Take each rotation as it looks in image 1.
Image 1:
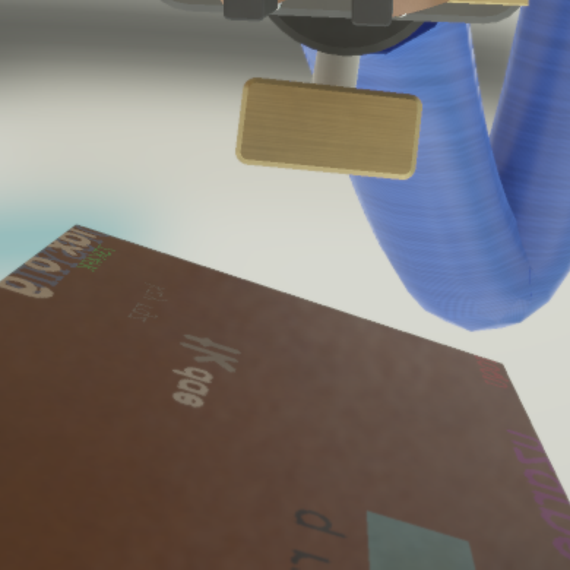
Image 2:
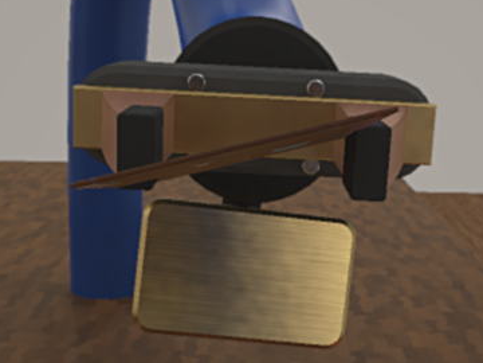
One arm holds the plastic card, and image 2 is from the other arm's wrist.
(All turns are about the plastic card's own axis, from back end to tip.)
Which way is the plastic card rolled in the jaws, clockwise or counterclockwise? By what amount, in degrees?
clockwise, 16°
